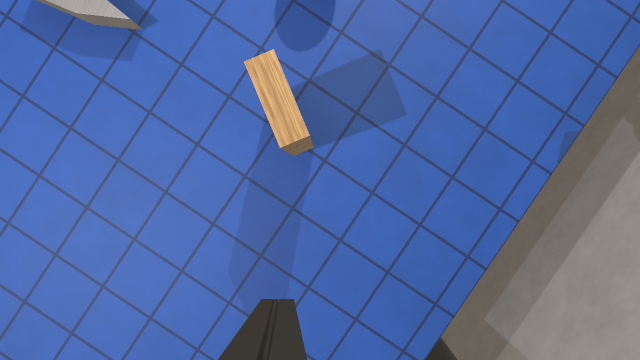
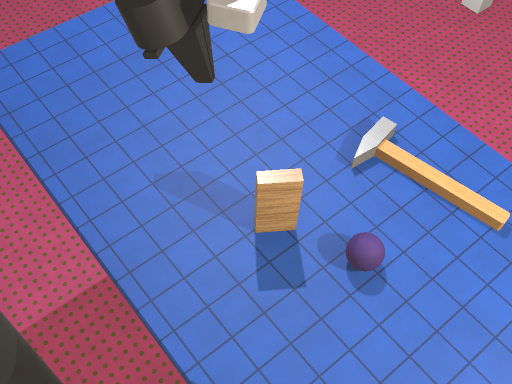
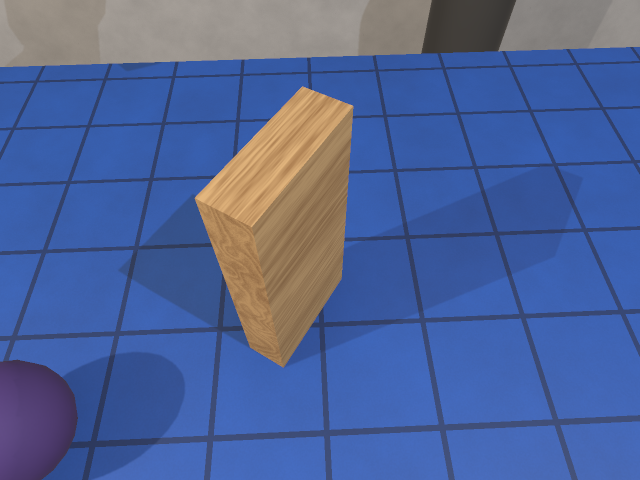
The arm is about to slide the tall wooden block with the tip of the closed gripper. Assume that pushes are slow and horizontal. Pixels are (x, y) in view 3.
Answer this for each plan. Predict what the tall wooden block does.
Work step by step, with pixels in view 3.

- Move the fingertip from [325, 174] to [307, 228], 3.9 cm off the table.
Center of mass: [291, 251]
The line of the push goes through the center of mass.
That leaves almost no lever to turn it.
Answer: It slides along with almost no turn.
